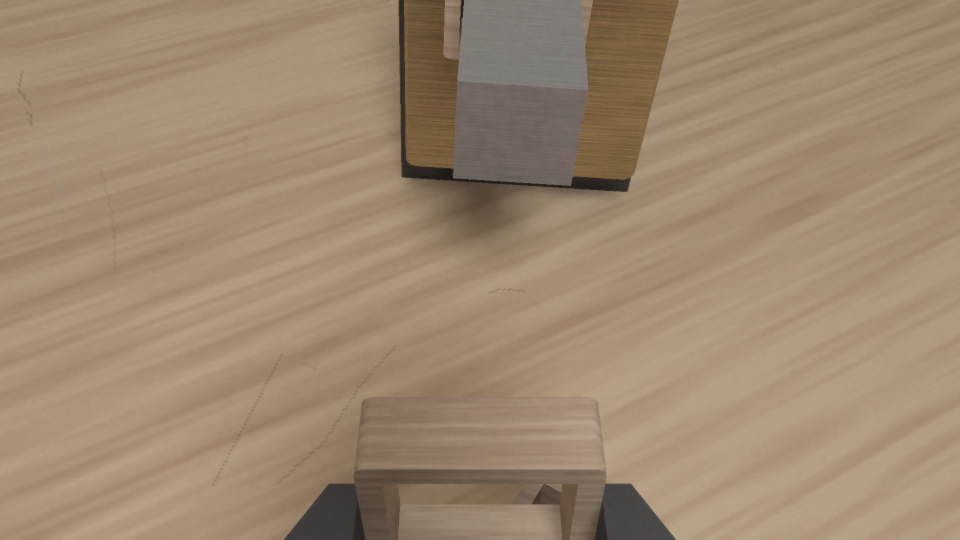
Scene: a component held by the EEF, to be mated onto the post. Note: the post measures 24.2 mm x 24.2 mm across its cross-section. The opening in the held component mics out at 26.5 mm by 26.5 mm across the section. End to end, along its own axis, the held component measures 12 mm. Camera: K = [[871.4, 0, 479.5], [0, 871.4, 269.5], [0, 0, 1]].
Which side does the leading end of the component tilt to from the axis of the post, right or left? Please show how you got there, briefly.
Leading end at (480, 460)
10 mm back along its center line: (480, 519)
If it were straight, that would be at (477, 521)
The difference has a component of 2.4 px right
At about 6.75 px/mm, that's 2.4 / 6.75 = 0.4 mm
Its rear end leans asin(0.4 / 10) = 2° that way, so its leading end points left
Final answer: left
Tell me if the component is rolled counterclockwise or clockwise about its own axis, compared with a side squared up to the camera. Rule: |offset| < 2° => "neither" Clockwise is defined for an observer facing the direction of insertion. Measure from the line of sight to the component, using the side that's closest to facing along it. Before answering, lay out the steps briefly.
Across its leading end, its midline runs from (371, 460) to (588, 460)
Square to the camera, that would run from (371, 460) to (588, 460)
So it's rolled about 0°
Final answer: neither
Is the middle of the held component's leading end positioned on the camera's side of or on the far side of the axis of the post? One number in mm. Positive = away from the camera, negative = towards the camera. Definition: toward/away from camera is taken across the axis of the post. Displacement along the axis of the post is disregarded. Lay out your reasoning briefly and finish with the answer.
Leading end at (480, 460), post at (517, 136)
Gap along the axis ≈ 64.2 mm
Pushed straight on, it lands at (490, 179)
Its miss has a component of 43.5 px away from the camera
Scale that way ≈ 3.79 px/mm
Offset = 43.5 / 3.79 = 11.5 mm
Final answer: 11.5
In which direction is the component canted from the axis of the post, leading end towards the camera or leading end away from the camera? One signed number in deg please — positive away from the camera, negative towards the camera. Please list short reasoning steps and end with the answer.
If it were straight, the component would be seen about 61° from end-on
It's seen about 58° from end-on
Its rear end leans 61 - 58 = 3° towards the camera, so its leading end points away from the camera
Final answer: 3
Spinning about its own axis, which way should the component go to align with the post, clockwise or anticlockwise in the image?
It should go clockwise.
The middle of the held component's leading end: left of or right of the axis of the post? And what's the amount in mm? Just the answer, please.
left, 5.0 mm
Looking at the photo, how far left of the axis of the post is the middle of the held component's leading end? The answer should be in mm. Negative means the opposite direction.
5.0
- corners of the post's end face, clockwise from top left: (457, 81), (588, 90), (570, 185), (453, 178)
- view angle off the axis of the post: 40°
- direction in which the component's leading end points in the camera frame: [0.00, -0.71, 0.70]
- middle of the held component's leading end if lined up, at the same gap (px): (514, 423)
